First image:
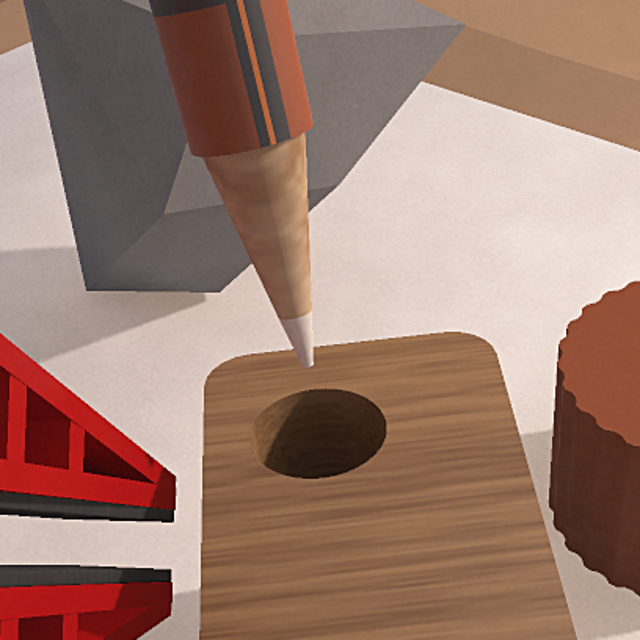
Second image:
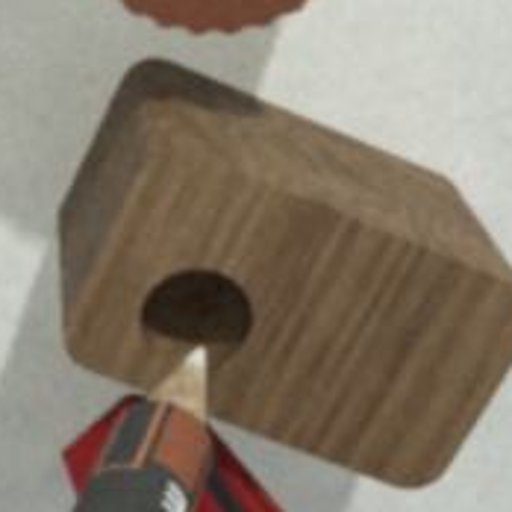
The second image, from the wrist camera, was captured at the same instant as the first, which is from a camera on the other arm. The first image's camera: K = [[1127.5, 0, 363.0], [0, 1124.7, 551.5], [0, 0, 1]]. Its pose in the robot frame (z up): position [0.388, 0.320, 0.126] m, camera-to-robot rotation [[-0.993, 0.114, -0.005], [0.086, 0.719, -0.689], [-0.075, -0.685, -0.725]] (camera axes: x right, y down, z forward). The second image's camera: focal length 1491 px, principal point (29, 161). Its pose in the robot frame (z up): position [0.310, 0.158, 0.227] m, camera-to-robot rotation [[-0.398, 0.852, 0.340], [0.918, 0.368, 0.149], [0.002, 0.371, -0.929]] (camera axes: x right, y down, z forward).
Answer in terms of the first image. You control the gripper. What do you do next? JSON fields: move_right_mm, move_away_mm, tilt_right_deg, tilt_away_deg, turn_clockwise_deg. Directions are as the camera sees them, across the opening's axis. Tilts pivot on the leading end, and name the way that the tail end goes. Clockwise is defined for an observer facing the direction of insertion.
{"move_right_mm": 0.1, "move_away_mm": -0.4, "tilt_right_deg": 6, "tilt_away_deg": -16, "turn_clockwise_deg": 0}
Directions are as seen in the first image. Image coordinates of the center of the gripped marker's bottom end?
(307, 365)
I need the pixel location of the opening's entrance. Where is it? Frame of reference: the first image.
(318, 431)
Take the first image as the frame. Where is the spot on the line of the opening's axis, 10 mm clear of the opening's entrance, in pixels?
(308, 362)
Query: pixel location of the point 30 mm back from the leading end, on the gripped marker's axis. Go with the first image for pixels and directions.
(237, 79)
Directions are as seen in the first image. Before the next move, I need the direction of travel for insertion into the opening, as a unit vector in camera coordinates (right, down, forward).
[0.07, 0.69, 0.72]
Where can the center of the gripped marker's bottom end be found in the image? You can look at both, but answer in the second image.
(199, 352)
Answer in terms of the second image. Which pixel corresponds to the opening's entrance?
(195, 320)
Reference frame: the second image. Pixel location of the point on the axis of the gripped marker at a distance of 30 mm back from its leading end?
(151, 470)
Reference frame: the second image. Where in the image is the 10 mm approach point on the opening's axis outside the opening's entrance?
(203, 355)
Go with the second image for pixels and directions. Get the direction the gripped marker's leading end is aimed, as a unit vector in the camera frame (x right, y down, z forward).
[0.29, -0.35, 0.89]
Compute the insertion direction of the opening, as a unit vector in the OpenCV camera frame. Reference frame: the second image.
[0.00, -0.37, 0.93]
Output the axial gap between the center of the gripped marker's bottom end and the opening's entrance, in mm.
9 mm
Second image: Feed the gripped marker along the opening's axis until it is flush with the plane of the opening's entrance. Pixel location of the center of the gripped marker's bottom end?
(192, 319)
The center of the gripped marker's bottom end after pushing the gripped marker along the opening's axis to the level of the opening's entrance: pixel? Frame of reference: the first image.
(316, 429)
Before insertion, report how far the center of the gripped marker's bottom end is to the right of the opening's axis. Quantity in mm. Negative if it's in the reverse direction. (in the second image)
0
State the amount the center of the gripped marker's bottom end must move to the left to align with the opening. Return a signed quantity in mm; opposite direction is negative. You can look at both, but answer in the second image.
0
